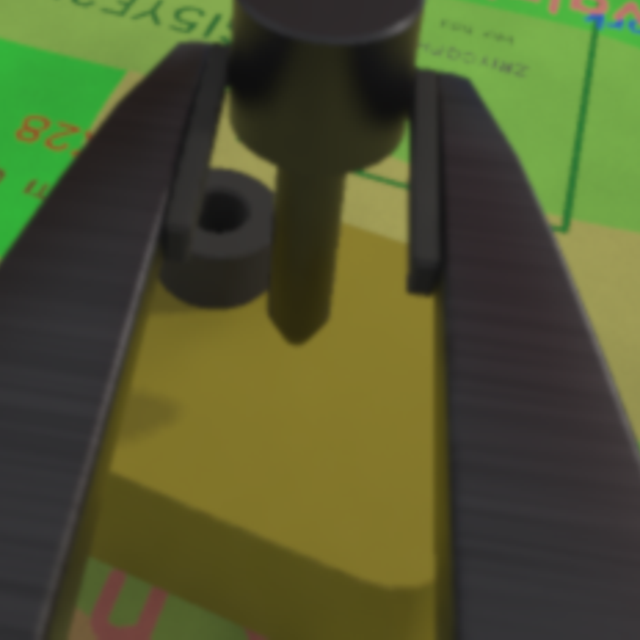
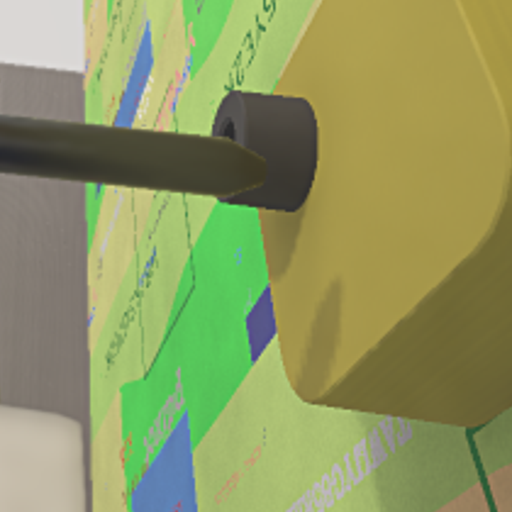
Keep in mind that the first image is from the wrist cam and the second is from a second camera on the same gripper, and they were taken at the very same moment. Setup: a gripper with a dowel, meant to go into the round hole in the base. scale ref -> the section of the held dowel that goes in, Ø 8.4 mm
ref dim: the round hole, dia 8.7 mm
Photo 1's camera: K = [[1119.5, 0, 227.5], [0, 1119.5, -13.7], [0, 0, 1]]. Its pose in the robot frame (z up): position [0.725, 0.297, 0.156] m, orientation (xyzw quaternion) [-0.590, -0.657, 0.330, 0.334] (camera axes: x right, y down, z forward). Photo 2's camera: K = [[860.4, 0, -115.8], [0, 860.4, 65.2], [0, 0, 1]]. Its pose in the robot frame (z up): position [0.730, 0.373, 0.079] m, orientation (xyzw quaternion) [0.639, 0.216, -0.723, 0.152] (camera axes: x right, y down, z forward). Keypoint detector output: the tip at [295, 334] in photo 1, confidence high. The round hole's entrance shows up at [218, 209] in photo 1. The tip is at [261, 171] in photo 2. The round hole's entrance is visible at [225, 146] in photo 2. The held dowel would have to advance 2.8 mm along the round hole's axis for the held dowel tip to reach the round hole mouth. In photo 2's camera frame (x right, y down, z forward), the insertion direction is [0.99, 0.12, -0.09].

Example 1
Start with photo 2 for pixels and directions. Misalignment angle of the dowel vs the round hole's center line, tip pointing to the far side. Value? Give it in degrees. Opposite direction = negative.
-1

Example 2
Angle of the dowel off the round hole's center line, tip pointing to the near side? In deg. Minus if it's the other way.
1

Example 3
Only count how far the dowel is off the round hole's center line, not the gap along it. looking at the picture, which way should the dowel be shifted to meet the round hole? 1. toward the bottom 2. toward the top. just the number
2

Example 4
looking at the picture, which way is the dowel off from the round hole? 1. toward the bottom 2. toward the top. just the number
1

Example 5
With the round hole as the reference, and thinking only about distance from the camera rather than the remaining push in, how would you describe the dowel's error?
Closer to the camera than the target

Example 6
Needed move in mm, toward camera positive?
-26.6 mm

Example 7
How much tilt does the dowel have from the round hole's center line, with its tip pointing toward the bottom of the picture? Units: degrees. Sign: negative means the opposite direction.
-1
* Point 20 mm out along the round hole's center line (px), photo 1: [224, 107]
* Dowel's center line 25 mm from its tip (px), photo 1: [309, 196]
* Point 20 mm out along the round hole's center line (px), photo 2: [105, 131]
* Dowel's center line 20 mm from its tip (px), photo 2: [114, 155]
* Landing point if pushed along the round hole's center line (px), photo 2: [282, 174]
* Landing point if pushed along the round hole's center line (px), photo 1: [294, 348]
